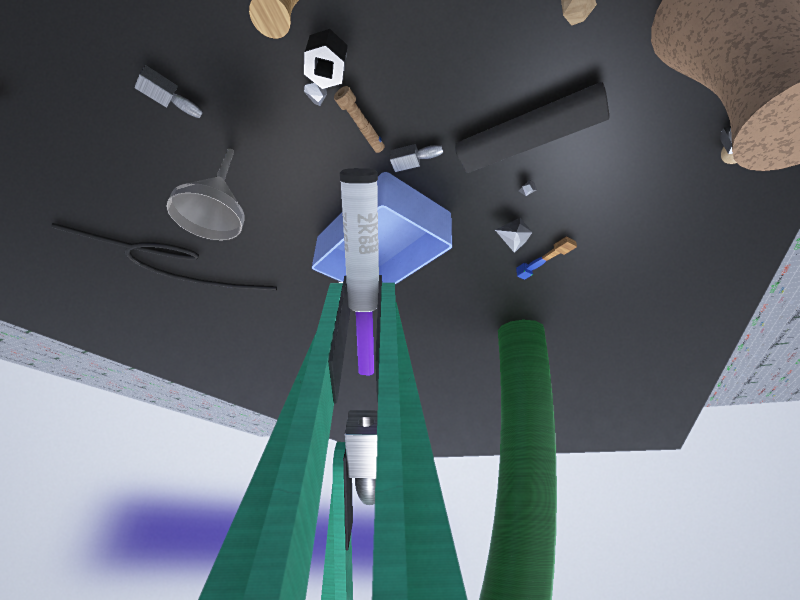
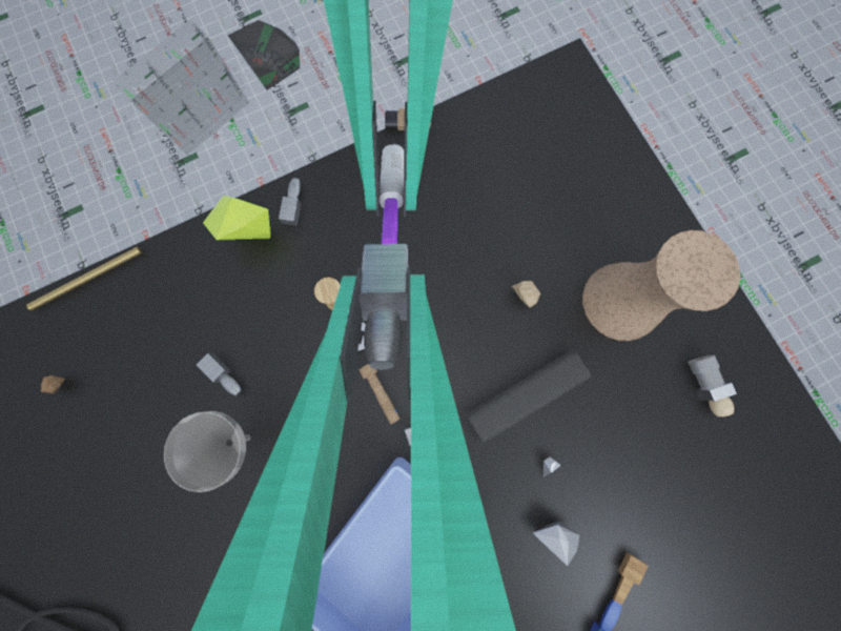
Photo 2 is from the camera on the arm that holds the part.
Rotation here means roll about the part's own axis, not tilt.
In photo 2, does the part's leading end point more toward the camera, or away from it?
away

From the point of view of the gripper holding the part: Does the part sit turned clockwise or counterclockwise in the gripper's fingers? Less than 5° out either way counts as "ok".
ok
